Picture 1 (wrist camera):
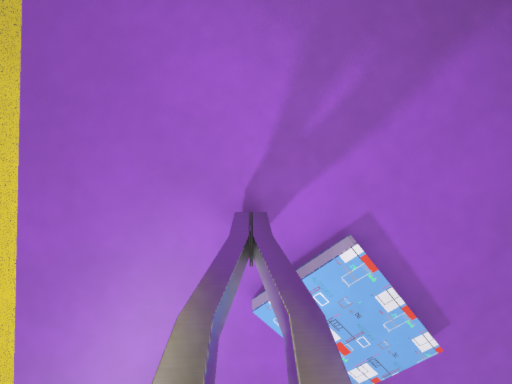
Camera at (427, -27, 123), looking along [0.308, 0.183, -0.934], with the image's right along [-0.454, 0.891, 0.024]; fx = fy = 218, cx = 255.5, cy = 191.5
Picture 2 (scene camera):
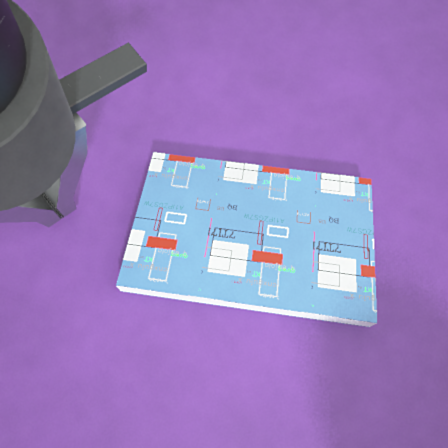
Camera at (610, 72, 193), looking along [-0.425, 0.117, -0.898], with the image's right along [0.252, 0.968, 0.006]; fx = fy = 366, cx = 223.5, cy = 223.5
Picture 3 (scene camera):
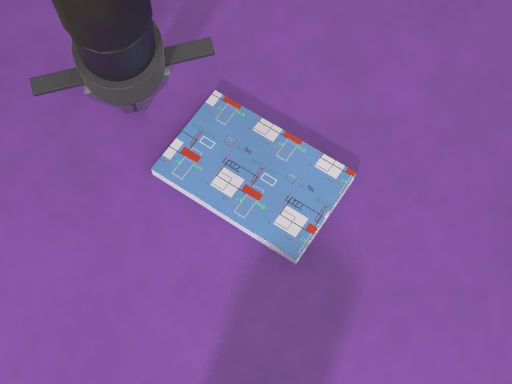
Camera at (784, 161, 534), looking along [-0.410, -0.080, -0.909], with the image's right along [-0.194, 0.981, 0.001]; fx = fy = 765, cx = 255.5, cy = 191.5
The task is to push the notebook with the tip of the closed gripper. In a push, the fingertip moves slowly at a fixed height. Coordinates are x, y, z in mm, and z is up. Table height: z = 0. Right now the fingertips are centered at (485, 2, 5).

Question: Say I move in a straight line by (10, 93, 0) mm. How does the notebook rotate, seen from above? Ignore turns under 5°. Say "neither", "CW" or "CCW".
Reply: CW

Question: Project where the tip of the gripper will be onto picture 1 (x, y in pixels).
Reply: (363, 286)

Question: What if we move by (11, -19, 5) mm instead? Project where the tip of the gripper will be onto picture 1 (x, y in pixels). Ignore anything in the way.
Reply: (214, 229)

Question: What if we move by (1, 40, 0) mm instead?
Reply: (305, 248)

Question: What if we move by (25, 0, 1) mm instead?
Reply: (233, 254)

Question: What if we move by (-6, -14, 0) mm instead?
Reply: (233, 205)
